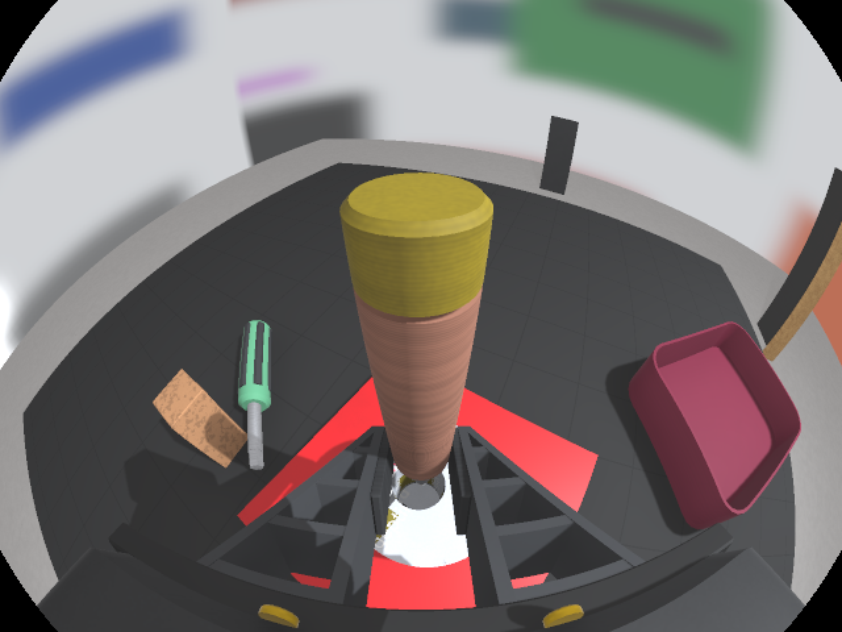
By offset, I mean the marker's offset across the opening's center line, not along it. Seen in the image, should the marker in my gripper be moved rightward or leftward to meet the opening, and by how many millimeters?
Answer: Leftward, 1.2 mm
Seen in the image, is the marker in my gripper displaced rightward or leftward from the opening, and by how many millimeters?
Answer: Rightward, 1.2 mm
